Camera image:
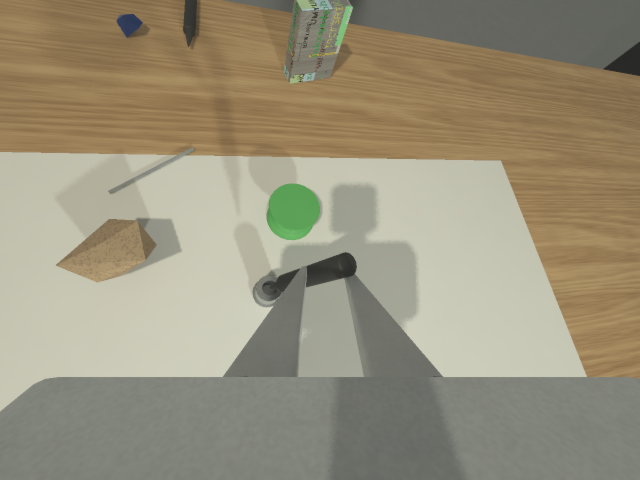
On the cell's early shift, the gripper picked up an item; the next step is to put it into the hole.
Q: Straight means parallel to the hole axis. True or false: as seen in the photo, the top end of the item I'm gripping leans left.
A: False
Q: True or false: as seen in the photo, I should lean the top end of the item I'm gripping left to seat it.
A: True
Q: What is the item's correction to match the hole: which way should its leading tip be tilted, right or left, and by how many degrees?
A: Right, 21 degrees
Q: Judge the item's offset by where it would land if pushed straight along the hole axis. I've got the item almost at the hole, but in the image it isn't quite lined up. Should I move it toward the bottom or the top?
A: top
